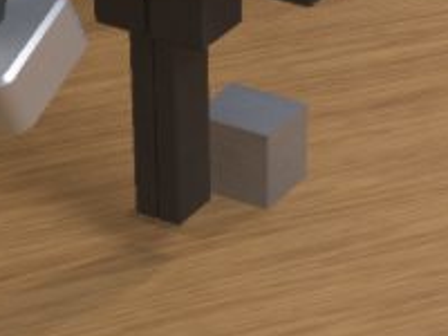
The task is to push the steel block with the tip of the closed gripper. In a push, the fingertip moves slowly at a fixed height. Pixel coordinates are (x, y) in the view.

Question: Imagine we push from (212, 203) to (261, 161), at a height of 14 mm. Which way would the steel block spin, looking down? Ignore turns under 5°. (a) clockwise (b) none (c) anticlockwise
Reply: c
